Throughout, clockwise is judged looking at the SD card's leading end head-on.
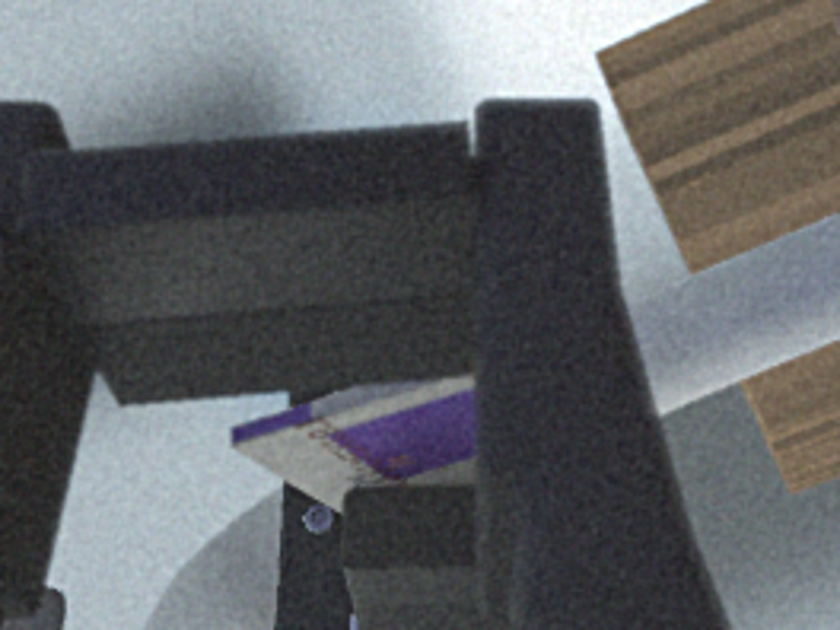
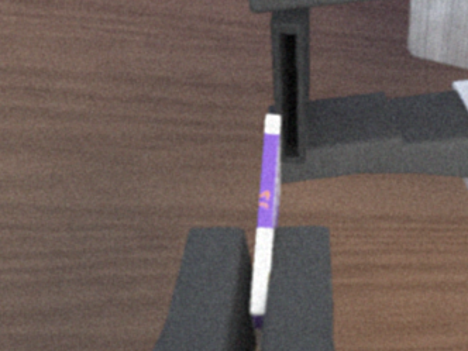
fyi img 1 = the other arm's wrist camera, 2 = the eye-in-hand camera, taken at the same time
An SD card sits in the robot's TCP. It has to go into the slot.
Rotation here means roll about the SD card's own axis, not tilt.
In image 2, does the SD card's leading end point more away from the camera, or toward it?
away
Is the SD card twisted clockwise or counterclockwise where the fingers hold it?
counterclockwise
